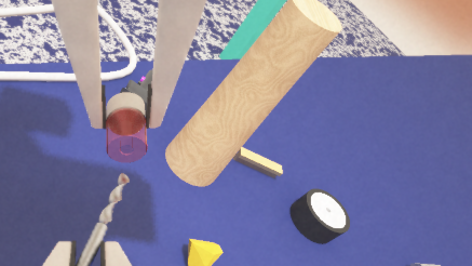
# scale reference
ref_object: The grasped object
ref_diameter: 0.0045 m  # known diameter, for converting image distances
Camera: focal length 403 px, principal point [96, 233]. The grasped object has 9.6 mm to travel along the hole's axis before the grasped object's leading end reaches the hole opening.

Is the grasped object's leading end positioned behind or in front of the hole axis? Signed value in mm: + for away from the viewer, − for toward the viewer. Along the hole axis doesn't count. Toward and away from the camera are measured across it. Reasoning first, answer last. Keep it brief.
Leading end at [125, 177], hole at [126, 150]
Gap along the axis ≈ 9.6 mm
Pushed straight in, it lands at [124, 158]
Its miss has a component of 8.0 px away from the viewer
Scale that way ≈ 1.73 px/mm
Offset = 8.0 / 1.73 = 4.6 mm
Final answer: 4.6
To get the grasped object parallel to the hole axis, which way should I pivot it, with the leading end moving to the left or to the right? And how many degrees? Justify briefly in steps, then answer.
Leading end at [125, 177]
30 mm back along its center line: [101, 228]
If it were straight, that would be at [126, 246]
The difference has a component of 24.8 px to the left
At about 2.95 px/mm, that's 24.8 / 2.95 = 8.4 mm
Its rear end leans asin(8.4 / 30) = 16° that way, so its leading end points to the right
Final answer: Left, 16 degrees
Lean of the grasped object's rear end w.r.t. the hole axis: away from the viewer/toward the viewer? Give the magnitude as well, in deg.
Toward, 17 degrees
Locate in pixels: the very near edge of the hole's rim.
[126, 145]
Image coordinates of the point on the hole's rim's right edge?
[133, 149]
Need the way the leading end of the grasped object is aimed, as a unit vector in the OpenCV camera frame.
[0.32, -0.66, 0.68]
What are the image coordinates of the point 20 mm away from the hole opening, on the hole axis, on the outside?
[127, 192]
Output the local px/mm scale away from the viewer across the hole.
1.8
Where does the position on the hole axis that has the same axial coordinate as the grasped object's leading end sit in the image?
[127, 169]
